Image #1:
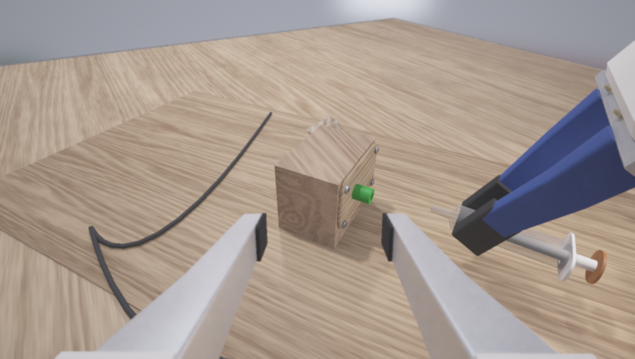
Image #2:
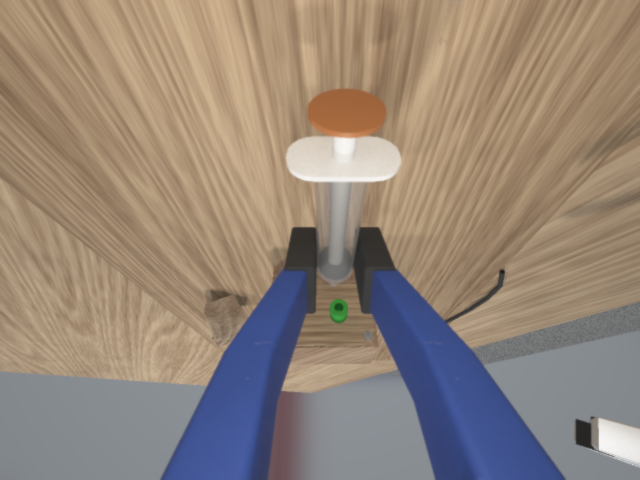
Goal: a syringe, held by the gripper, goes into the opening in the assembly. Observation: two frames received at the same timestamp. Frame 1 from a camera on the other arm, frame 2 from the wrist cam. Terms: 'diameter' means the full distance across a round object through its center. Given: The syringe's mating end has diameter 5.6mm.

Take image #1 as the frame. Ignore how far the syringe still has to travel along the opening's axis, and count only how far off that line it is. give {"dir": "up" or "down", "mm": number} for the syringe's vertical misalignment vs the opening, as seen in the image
{"dir": "up", "mm": 4.3}
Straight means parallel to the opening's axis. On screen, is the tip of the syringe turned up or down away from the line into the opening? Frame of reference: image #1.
up
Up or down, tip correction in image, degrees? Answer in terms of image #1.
Down 3°
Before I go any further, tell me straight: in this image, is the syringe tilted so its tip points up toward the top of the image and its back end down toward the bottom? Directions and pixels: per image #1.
Yes
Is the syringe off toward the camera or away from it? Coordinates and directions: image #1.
away
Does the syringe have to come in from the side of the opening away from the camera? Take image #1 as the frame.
Yes
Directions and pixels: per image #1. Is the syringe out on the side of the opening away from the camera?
Yes
